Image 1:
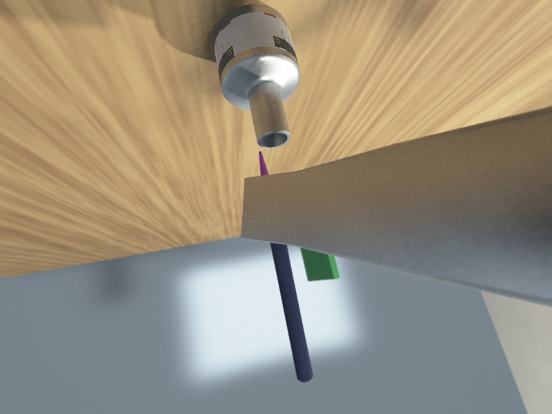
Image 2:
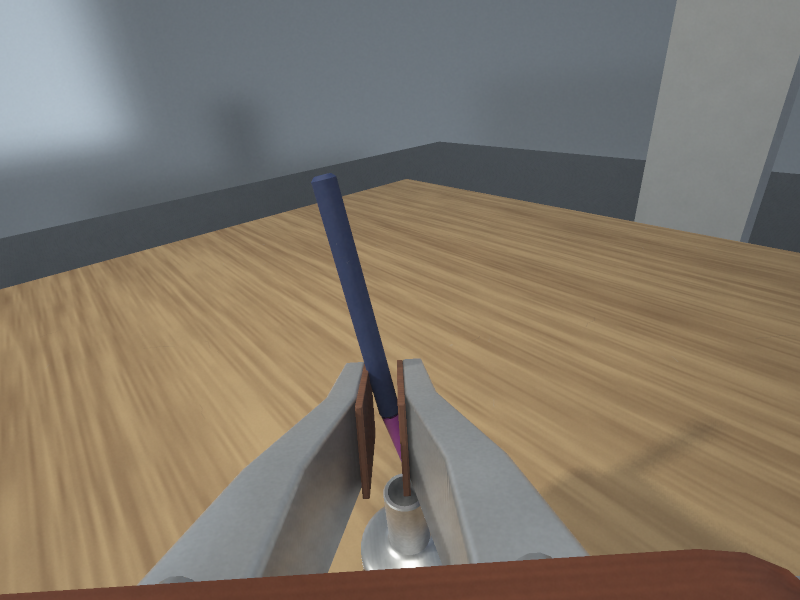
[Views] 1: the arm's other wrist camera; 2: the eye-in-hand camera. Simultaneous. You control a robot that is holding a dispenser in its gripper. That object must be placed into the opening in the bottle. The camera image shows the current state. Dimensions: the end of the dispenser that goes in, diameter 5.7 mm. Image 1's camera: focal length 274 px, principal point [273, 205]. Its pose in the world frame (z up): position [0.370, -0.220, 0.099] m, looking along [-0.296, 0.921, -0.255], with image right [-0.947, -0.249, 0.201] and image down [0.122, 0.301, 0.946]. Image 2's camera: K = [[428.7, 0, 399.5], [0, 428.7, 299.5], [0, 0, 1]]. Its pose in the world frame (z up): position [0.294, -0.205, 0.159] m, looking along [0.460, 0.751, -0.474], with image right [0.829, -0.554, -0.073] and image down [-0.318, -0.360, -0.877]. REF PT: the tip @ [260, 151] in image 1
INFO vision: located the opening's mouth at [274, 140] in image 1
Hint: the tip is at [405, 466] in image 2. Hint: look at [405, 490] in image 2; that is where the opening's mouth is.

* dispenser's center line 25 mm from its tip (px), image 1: [272, 212]
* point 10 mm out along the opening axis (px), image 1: [279, 164]
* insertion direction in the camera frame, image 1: [-0.20, -0.95, 0.25]
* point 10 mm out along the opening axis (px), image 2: [402, 467]
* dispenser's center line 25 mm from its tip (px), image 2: [386, 399]
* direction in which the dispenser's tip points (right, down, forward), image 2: [0.23, 0.91, 0.34]
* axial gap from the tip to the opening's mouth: 1.0 mm
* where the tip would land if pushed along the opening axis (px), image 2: [405, 468]
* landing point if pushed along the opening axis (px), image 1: [259, 149]
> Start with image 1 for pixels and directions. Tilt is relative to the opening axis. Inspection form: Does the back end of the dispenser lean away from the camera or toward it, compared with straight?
The back end leans 12° away from the camera.
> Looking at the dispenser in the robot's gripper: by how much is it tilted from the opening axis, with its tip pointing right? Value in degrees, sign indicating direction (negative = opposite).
1
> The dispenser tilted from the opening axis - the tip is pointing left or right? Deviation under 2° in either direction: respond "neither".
neither
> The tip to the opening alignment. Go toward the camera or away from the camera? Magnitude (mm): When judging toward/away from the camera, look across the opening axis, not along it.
4.6 mm toward
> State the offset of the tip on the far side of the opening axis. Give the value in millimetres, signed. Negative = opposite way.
4.6
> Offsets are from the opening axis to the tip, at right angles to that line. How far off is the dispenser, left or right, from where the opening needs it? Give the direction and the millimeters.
6.4 mm left
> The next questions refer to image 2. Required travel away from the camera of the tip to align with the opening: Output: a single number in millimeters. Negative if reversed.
-7.8
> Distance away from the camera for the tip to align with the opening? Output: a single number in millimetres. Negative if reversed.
-7.8
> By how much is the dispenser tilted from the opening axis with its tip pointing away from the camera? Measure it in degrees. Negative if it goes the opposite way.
-9
